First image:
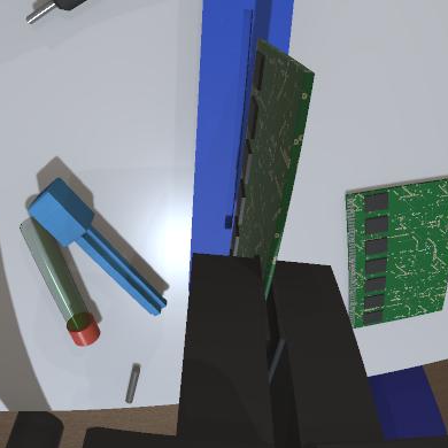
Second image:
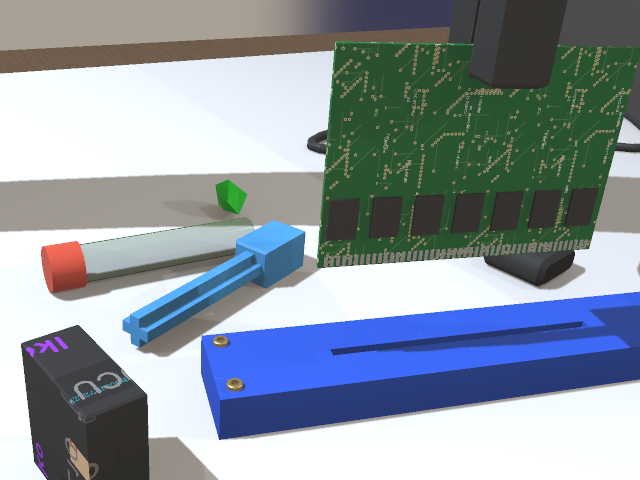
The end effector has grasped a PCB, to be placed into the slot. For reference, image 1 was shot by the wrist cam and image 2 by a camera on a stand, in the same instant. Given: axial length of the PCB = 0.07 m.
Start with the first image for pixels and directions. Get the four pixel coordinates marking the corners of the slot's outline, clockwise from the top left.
(243, 11), (252, 11), (231, 227), (224, 227)

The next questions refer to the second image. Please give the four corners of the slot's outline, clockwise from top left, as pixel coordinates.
(332, 349), (581, 321), (586, 326), (335, 355)

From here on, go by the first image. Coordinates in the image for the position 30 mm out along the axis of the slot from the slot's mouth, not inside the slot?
(243, 152)

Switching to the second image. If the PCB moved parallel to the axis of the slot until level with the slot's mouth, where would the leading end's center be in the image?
(444, 340)

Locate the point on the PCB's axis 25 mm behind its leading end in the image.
(472, 187)

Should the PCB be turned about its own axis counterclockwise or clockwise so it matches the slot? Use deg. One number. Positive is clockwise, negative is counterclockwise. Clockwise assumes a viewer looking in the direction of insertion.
-1

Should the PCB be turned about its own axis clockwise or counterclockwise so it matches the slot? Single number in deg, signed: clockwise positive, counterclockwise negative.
-1

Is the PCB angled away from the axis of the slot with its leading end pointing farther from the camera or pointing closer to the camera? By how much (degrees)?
0°

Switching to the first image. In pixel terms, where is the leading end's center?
(242, 178)

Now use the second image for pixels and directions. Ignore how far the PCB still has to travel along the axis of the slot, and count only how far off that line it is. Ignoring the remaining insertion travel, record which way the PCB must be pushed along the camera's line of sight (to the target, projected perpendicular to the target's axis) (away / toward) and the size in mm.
Away, 5.0 mm

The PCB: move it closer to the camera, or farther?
Farther

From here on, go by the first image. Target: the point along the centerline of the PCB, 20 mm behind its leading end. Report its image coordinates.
(245, 204)

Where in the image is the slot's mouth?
(238, 128)

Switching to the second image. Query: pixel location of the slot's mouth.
(465, 337)

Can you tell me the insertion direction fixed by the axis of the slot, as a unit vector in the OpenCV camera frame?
[-0.08, 0.89, 0.44]

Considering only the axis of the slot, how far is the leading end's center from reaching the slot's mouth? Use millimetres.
32.9 mm

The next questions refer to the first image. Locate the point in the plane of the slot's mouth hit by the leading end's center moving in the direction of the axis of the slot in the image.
(237, 147)

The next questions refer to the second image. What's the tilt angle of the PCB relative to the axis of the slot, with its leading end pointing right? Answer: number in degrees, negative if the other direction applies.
0

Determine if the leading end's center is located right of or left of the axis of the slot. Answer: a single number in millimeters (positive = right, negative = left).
-7.1

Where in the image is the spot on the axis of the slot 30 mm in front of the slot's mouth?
(481, 262)

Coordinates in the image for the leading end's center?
(459, 257)

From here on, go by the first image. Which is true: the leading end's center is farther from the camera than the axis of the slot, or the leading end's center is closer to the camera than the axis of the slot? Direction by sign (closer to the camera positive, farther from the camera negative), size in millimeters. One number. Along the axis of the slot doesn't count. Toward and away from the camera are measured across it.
-8.5

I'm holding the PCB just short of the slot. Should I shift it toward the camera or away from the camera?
I should shift it toward the camera.
